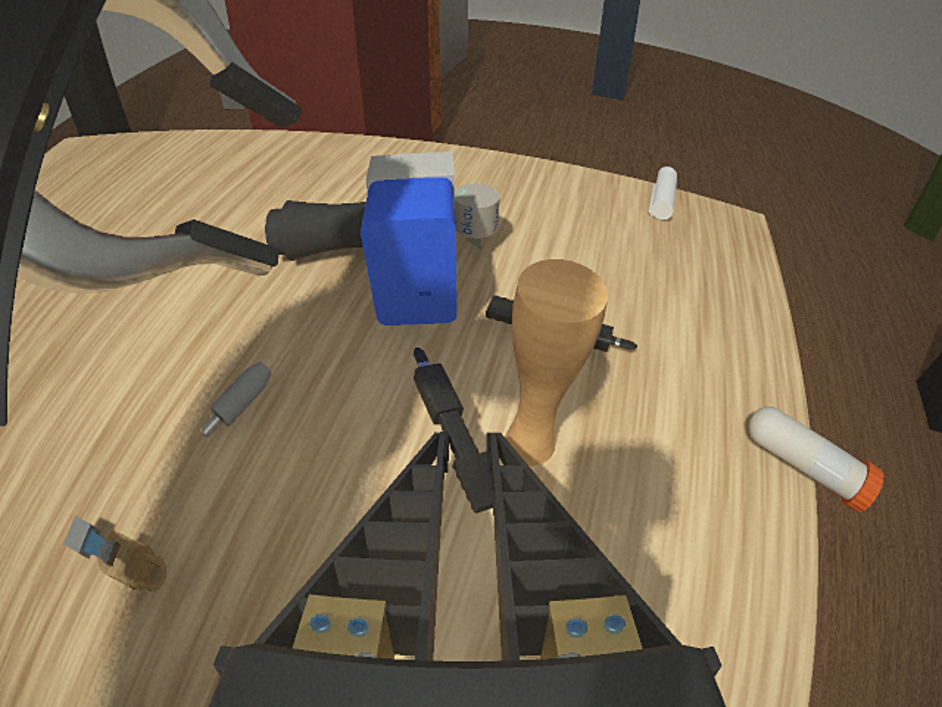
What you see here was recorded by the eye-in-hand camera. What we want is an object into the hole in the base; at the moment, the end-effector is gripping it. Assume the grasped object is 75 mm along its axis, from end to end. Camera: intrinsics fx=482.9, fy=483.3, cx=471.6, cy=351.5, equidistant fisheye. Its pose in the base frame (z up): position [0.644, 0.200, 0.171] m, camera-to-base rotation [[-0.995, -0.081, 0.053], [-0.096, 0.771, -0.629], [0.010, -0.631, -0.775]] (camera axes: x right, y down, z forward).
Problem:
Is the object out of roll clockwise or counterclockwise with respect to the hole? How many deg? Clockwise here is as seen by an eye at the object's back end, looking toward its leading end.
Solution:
Hard to tell from this view: probably between 18.0° clockwise and 23.0° counterclockwise. I'd look again from closer, or from another side.
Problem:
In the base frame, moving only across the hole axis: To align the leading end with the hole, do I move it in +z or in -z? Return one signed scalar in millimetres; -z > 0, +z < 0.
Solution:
-9.0
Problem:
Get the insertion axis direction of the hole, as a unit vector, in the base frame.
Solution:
[0.16, -0.99, 0.00]
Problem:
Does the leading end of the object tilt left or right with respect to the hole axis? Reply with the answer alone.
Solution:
left
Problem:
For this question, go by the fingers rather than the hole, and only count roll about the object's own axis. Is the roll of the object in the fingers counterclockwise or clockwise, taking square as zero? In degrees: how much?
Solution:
Can't tell exactly from this view: somewhere between 21.0° clockwise and 21.0° counterclockwise. I'd look again from closer, or from another side.
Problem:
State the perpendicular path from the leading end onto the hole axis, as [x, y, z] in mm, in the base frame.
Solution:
[-4.2, -0.7, 9.0]
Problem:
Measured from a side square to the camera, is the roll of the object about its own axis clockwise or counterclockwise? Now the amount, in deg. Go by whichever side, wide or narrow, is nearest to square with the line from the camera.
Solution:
Hard to tell from this view: probably between 29.0° clockwise and 13.0° counterclockwise. A closer look or another angle would help.
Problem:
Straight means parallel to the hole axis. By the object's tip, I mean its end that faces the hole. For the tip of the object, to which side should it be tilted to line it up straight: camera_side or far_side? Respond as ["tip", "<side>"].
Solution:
["tip", "camera_side"]
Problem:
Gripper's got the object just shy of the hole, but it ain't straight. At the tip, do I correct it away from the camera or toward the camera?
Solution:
Toward
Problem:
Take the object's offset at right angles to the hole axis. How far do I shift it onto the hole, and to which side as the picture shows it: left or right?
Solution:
3.6 mm to the right
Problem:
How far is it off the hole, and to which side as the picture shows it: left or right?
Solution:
3.6 mm to the left
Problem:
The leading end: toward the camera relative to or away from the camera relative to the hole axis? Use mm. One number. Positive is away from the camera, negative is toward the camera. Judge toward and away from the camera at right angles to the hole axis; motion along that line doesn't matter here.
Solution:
+9.3
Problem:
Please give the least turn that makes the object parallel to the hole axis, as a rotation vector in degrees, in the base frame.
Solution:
[-1, 0, -20]
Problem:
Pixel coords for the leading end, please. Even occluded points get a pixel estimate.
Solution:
[416, 348]
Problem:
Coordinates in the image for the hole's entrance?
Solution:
[425, 294]
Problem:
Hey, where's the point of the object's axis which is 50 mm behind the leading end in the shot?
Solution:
[463, 446]
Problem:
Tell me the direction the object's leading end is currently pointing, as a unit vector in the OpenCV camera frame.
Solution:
[-0.39, -0.70, 0.59]
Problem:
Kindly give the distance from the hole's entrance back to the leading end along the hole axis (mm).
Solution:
22.8 mm
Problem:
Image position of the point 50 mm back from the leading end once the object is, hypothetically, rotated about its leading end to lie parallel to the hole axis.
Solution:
[416, 457]
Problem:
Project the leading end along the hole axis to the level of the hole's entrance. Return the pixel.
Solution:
[417, 309]
